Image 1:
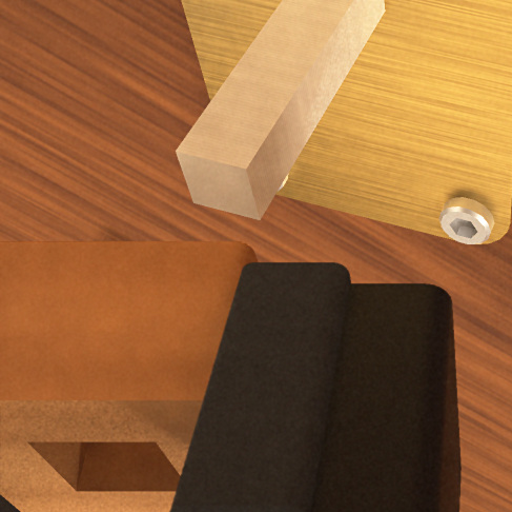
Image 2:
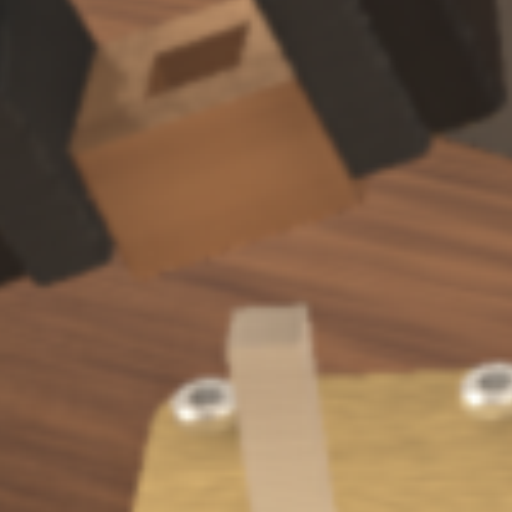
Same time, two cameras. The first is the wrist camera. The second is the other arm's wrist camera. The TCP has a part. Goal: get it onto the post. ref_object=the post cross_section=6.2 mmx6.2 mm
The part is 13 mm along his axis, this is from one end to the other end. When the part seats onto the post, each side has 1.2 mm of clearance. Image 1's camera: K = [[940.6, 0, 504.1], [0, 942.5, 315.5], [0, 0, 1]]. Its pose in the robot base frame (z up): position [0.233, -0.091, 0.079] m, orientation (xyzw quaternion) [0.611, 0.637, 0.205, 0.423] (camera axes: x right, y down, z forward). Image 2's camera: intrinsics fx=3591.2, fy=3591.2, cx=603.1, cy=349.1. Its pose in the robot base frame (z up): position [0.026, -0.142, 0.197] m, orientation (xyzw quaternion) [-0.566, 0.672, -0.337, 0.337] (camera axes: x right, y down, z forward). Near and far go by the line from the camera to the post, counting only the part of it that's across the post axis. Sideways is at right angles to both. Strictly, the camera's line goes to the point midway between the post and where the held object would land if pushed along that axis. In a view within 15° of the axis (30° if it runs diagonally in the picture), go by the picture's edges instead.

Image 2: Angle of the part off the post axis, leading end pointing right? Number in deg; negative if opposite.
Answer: +16
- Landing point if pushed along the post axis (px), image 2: (275, 308)

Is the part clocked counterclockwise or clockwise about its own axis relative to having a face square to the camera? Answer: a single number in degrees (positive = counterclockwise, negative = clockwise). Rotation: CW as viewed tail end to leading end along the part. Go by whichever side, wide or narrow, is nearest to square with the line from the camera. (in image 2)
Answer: -16
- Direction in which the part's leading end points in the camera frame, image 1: [0.00, -0.84, 0.54]
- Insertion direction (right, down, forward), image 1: [0.29, -0.78, 0.56]
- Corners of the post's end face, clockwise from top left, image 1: (175, 151), (246, 169), (260, 220), (193, 203)
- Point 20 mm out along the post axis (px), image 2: (237, 122)
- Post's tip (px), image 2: (266, 326)

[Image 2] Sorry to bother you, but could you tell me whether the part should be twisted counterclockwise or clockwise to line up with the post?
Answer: Clockwise

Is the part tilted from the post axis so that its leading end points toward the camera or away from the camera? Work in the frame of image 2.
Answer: Toward
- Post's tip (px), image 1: (218, 186)
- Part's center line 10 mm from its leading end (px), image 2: (210, 86)
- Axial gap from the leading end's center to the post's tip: 12.2 mm

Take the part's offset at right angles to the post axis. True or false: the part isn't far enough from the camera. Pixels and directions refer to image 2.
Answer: False

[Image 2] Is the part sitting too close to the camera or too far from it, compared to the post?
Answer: Too far
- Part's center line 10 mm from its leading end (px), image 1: (121, 434)
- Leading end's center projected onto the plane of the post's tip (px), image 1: (220, 208)

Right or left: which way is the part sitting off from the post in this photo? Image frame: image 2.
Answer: right

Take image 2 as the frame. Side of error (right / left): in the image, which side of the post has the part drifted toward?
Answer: Right
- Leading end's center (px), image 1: (149, 318)
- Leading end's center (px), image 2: (258, 186)
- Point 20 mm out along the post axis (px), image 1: (91, 383)
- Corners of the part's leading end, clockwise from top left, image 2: (158, 169), (378, 92), (365, 205), (132, 285)

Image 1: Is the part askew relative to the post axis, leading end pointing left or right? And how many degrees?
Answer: 16° left
